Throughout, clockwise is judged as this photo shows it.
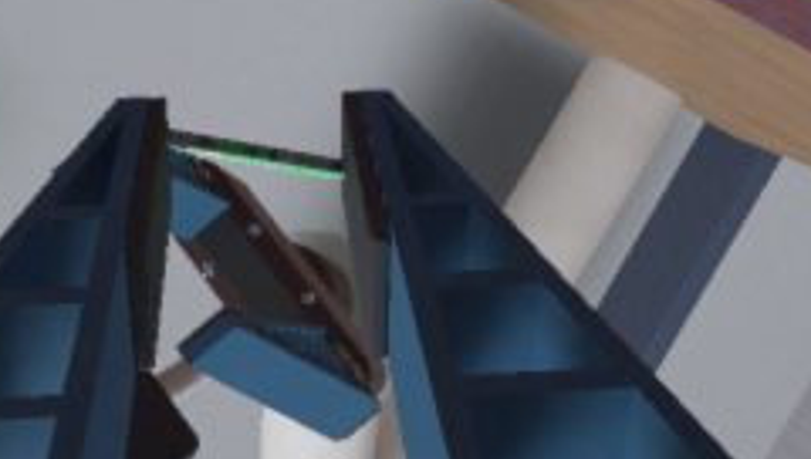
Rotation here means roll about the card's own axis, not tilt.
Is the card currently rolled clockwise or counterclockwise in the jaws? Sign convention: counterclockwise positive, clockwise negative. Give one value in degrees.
-12
